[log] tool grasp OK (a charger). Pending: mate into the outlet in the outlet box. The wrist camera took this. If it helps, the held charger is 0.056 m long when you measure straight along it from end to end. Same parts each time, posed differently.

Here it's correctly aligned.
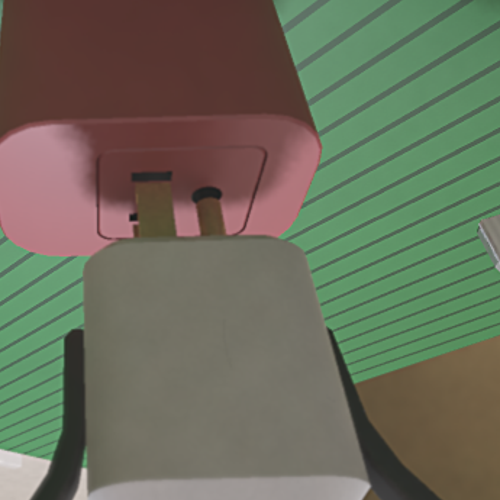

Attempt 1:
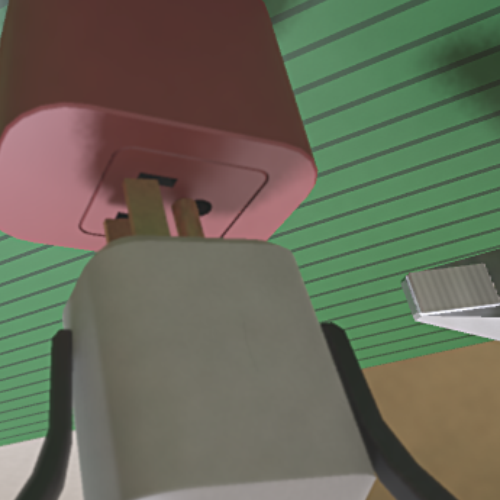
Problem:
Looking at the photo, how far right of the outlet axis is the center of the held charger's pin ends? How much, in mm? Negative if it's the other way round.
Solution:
-3
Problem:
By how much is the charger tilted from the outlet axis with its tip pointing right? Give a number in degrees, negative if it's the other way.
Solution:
-6
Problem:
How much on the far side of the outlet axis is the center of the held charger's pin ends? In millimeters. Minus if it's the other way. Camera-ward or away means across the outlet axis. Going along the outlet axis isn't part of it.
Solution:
-4
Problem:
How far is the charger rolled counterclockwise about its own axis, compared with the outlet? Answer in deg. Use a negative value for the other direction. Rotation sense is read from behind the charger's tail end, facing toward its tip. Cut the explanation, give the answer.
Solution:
+2
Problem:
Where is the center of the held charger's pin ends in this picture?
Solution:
[154, 202]

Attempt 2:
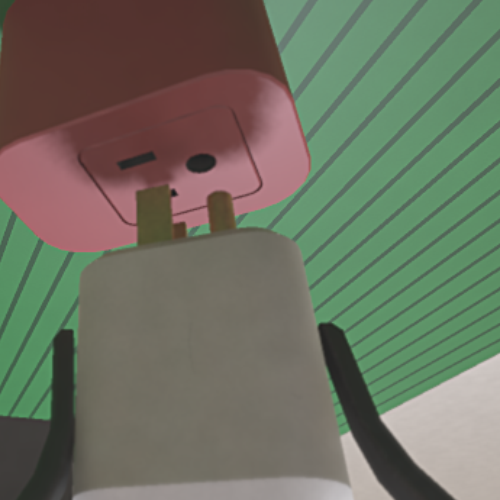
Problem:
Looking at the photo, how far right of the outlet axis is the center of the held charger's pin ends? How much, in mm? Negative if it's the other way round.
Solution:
+2
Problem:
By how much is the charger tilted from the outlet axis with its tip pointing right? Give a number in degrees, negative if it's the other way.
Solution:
+2
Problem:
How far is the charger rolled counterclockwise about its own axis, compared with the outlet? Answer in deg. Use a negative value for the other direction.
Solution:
-5
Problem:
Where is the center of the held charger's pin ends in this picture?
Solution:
[188, 202]

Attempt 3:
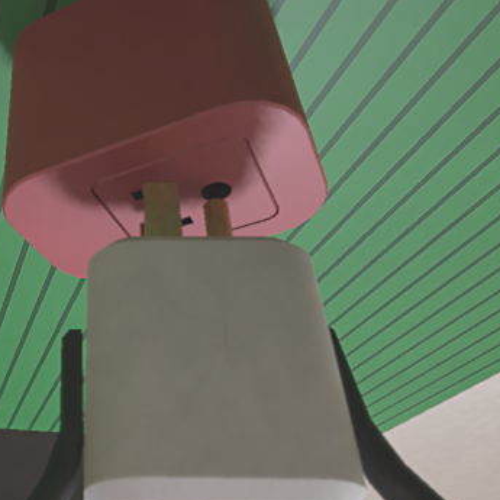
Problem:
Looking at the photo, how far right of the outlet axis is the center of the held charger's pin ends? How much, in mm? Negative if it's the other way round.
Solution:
-1
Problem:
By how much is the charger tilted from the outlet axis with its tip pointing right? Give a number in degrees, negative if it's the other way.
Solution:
+2
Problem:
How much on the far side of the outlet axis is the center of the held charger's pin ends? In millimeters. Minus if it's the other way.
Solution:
-2
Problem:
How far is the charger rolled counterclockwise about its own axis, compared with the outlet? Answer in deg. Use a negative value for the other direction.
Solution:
-26
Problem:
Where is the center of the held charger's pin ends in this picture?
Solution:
[184, 204]

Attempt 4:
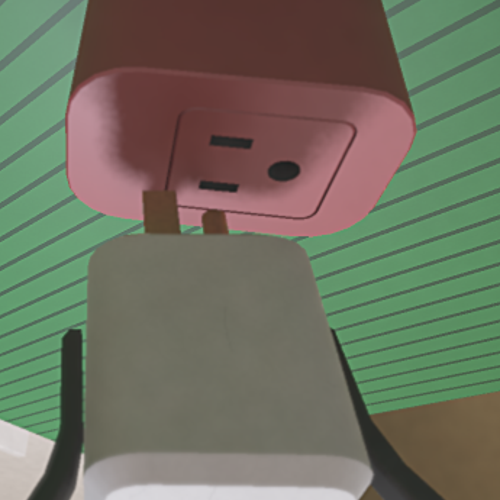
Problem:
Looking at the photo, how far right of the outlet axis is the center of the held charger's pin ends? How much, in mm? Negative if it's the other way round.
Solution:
-13
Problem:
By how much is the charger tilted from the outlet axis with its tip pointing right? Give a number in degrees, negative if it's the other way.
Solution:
-7
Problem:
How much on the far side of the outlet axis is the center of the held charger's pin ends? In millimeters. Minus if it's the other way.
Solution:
+7
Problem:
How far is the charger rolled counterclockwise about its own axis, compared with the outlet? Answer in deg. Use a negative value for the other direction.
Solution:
+2
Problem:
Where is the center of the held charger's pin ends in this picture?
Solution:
[182, 215]

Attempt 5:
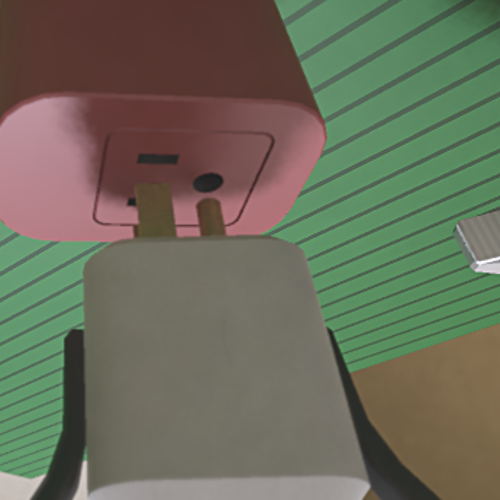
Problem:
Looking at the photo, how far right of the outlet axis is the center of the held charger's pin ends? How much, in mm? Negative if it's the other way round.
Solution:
-1
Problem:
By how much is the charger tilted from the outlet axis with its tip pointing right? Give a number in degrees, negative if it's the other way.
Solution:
+2
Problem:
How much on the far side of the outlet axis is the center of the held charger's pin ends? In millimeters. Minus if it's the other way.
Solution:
+3
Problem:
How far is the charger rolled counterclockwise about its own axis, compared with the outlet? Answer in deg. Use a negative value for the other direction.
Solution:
+7
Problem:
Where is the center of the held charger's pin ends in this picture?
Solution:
[177, 204]

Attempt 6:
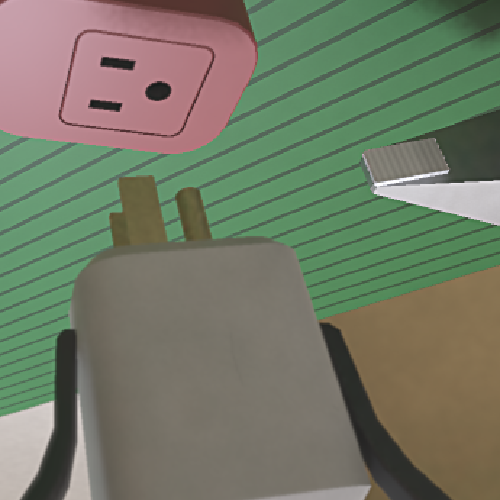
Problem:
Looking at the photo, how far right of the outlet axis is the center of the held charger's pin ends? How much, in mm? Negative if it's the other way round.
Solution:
+2
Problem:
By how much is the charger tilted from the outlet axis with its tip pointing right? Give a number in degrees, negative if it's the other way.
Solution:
-5
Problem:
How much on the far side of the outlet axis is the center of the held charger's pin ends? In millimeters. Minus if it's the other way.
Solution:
-5
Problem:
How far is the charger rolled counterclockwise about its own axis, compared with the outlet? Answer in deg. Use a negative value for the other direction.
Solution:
+6
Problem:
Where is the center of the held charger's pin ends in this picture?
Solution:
[156, 194]
